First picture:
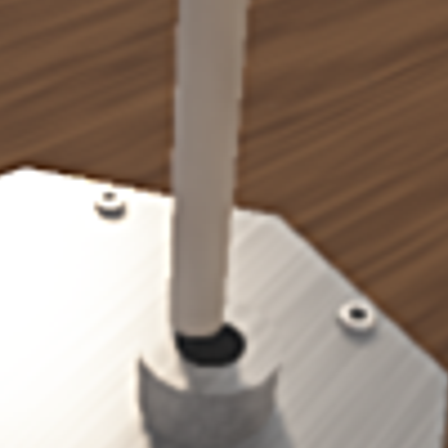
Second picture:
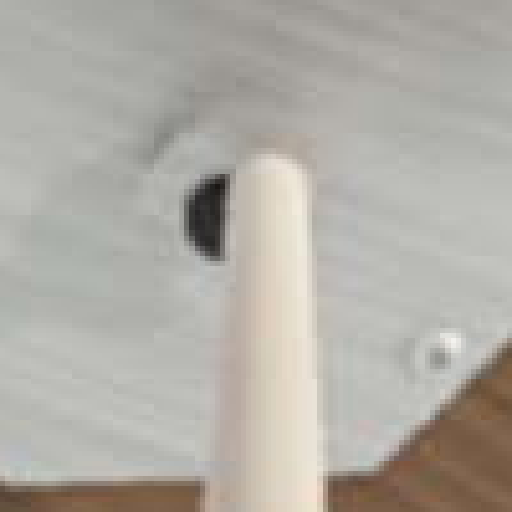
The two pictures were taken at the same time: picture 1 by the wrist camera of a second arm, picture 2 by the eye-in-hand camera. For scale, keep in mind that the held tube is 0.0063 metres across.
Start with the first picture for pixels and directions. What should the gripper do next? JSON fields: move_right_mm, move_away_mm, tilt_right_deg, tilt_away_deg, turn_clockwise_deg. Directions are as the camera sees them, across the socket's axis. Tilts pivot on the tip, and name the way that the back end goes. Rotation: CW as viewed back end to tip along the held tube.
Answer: {"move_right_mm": 1.8, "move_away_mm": -3.6, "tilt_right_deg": 1, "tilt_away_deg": -2, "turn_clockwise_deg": 0}
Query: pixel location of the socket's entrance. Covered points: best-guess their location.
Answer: [210, 343]
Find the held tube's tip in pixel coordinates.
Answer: [195, 318]
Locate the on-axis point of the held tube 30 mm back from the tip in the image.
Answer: [209, 72]
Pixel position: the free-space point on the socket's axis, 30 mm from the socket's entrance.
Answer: [231, 104]
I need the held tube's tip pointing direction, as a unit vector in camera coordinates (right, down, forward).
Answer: [-0.06, 0.73, 0.68]
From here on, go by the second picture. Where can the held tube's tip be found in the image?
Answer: [267, 192]
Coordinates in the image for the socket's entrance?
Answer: [230, 220]
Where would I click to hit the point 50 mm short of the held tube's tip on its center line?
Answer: [264, 410]
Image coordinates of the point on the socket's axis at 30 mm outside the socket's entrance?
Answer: [204, 347]
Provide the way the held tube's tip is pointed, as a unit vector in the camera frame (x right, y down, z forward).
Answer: [-0.04, -0.48, 0.88]
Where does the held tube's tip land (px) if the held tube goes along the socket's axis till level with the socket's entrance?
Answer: [267, 191]
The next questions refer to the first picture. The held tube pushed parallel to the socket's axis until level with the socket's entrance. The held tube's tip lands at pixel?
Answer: [195, 320]
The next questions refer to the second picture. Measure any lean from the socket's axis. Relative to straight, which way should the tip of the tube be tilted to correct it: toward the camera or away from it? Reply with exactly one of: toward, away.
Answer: toward
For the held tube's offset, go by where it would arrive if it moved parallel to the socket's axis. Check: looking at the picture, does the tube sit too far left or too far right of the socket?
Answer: Too far right
